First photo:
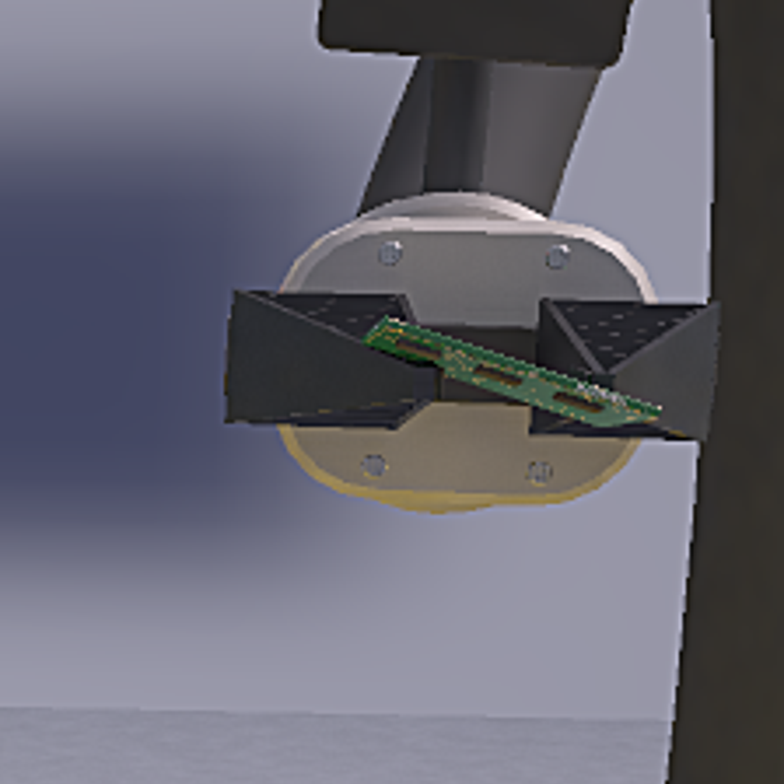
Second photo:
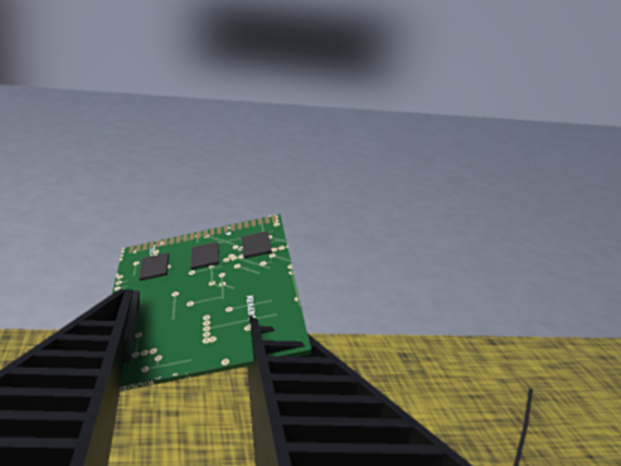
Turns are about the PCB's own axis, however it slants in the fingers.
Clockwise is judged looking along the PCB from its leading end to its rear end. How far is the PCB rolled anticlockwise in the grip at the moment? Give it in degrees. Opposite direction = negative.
-17
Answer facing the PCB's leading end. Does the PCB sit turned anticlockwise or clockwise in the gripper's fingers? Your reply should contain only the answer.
Clockwise
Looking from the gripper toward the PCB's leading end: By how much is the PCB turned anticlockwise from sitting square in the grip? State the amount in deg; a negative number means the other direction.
17
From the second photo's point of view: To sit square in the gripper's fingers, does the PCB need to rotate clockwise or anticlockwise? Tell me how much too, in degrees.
Clockwise, 17°
